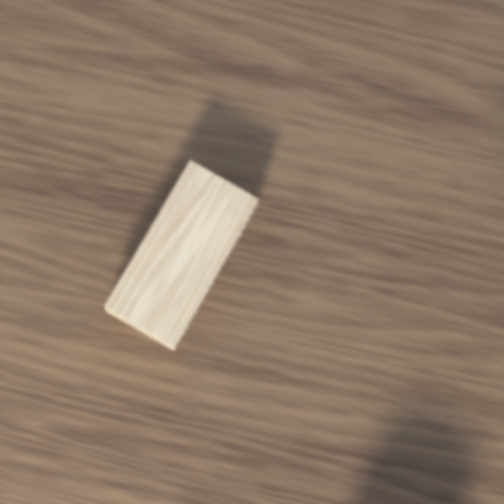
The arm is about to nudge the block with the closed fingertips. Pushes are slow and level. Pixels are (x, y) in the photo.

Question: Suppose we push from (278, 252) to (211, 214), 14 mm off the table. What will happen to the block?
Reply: It slides, and turns counterclockwise by about 35° (seen from above).
